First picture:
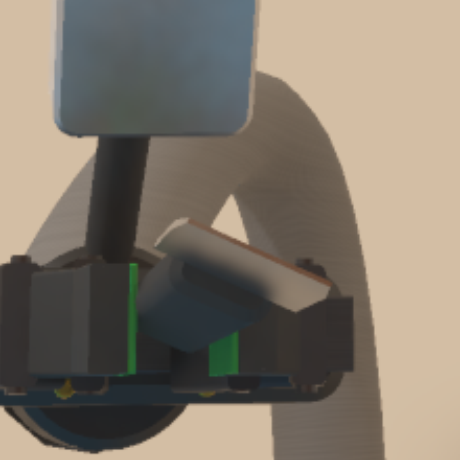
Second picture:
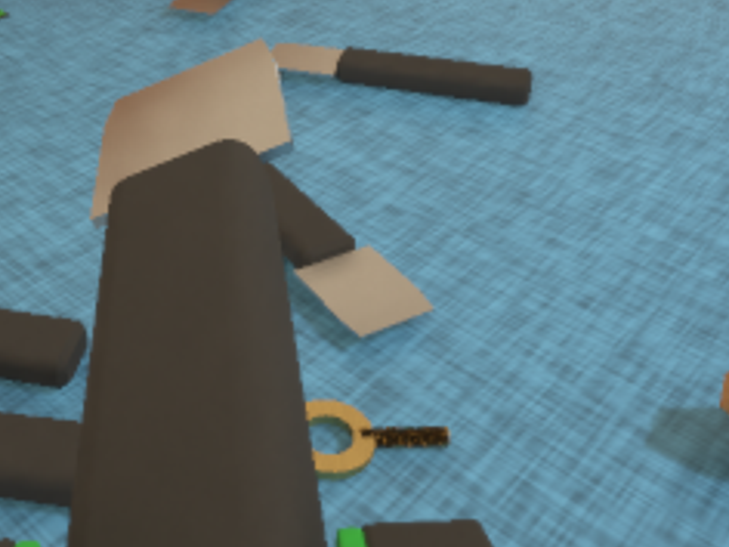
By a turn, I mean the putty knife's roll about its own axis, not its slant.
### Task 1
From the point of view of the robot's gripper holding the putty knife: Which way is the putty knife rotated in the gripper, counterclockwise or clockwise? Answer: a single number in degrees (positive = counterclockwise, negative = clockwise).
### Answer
24
